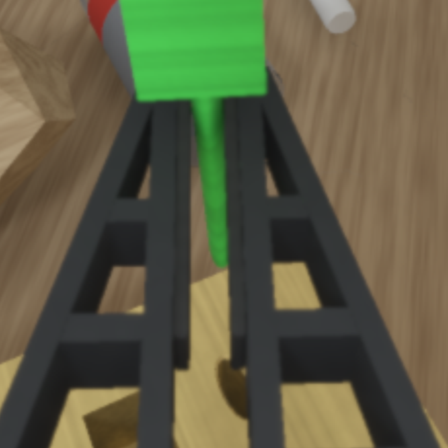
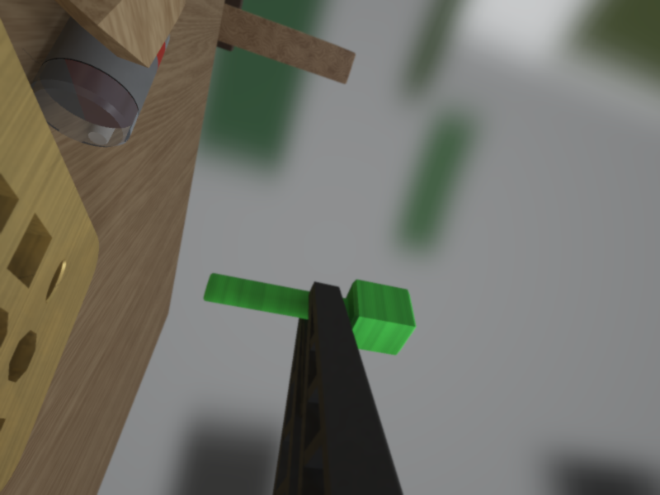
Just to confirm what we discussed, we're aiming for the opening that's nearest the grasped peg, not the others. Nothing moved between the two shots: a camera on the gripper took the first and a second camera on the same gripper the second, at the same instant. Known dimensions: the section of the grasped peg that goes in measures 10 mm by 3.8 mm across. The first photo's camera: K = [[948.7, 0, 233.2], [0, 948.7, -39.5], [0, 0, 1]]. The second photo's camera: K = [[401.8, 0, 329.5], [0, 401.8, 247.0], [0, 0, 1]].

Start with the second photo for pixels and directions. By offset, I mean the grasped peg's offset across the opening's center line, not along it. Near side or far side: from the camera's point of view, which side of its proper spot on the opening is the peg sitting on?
Far side
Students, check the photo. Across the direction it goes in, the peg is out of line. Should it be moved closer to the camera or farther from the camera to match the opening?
Closer
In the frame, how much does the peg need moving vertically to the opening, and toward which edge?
6.0 mm, toward the bottom edge
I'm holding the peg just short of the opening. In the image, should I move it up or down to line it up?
down
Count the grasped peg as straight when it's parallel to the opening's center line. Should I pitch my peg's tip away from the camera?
No.
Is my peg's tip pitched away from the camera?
Yes.
